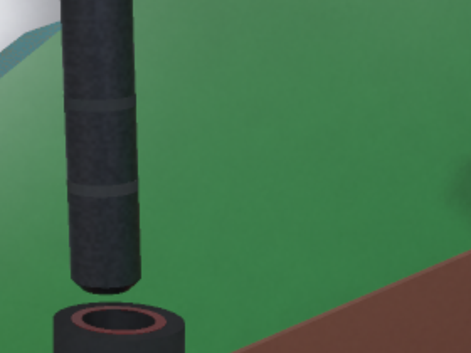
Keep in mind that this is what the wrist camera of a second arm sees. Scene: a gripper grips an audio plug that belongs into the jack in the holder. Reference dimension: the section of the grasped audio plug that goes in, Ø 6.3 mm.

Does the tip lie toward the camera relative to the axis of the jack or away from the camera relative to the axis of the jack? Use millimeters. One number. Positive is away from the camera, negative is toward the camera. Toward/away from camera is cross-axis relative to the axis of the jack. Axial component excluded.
+1
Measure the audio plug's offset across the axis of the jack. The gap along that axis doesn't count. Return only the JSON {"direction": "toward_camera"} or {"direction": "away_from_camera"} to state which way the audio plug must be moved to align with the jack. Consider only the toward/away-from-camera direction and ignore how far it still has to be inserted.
{"direction": "toward_camera"}
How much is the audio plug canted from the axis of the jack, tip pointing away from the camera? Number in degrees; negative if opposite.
+4
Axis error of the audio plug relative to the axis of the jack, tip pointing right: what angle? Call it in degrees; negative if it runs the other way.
+2
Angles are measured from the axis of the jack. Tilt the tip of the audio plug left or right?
Left
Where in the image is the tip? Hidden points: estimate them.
[106, 286]
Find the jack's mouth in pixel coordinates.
[118, 319]
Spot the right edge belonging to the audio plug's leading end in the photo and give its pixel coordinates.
[131, 286]
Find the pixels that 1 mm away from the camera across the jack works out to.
3.3
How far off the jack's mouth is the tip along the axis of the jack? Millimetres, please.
3 mm
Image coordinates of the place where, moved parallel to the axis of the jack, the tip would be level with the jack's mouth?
[106, 316]
